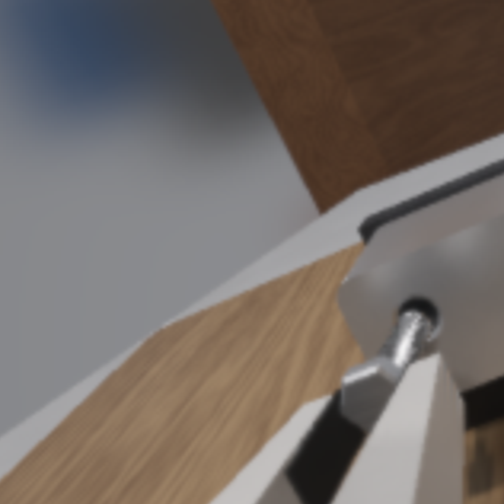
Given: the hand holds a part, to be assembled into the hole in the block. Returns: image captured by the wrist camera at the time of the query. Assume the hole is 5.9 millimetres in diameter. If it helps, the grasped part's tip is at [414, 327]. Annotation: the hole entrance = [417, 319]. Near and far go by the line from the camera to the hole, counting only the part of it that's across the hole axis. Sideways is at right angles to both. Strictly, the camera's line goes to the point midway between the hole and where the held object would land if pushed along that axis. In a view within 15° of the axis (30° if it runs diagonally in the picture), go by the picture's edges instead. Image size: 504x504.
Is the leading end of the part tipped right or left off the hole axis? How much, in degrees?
right, 3 degrees
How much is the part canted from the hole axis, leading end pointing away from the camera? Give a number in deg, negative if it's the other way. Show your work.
If it were straight, the part would be seen about 19° from end-on
It's seen about 22° from end-on
Its back end leans 22 - 19 = 3° farther from the camera, so its leading end points closer to the camera
Final answer: -3
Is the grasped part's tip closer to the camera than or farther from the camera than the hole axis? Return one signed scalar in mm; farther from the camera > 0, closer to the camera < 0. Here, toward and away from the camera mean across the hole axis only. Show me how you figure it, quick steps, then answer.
Leading end at [414, 327], hole at [417, 319]
Gap along the axis ≈ 4.1 mm
Pushed straight in, it lands at [417, 319]
Its miss has a component of 0.0 px closer to the camera
Scale that way ≈ 6.77 px/mm
Offset = 0.0 / 6.77 = 0.0 mm
Final answer: 0.0
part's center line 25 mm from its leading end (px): [375, 401]
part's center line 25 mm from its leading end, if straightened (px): [391, 395]
